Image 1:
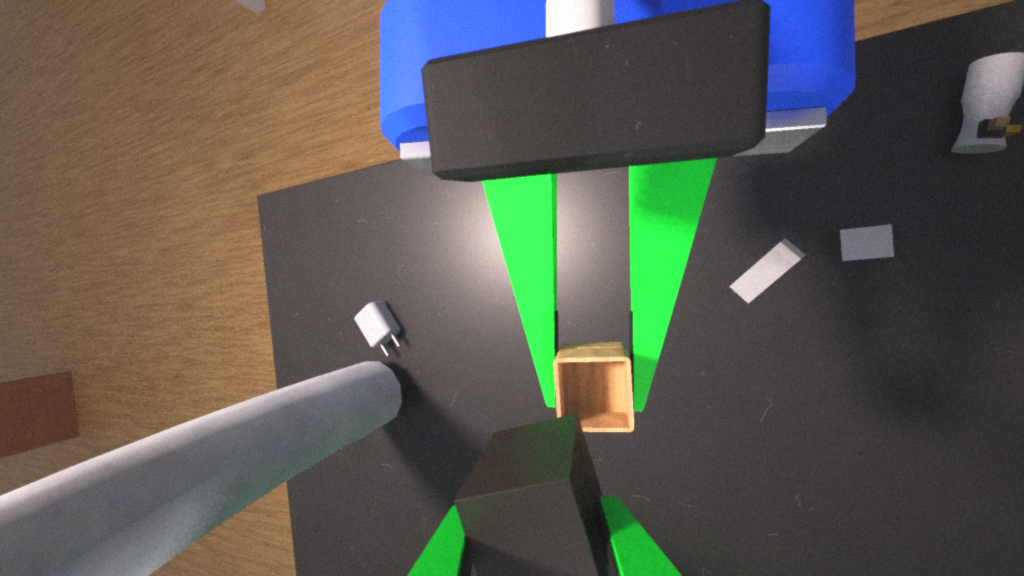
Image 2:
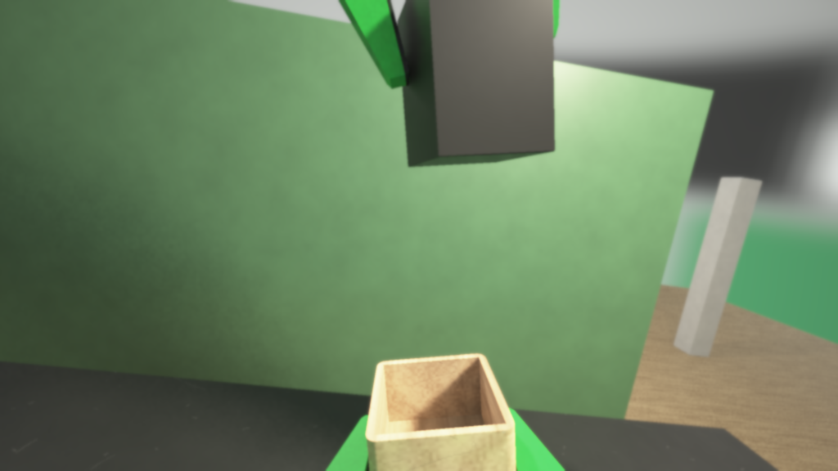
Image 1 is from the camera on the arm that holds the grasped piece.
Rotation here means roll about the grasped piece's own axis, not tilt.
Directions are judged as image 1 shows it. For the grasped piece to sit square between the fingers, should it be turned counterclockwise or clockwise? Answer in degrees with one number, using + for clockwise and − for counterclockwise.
14

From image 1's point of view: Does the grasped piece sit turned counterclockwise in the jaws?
Yes

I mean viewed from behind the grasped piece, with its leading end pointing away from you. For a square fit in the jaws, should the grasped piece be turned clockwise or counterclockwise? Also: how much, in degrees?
Clockwise, 14 degrees
